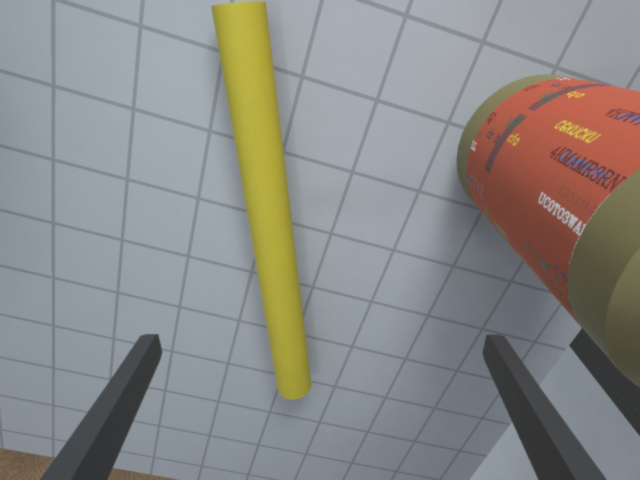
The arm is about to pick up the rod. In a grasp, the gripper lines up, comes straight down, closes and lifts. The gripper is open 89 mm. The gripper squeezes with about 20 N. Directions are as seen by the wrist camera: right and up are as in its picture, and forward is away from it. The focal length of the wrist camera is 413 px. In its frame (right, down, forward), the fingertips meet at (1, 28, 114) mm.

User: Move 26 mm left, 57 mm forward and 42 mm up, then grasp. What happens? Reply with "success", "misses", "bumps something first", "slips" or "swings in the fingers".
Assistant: misses

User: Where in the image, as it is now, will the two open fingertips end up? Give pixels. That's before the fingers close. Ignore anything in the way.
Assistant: (151, 207) and (367, 207)

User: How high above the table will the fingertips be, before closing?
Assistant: 31 mm
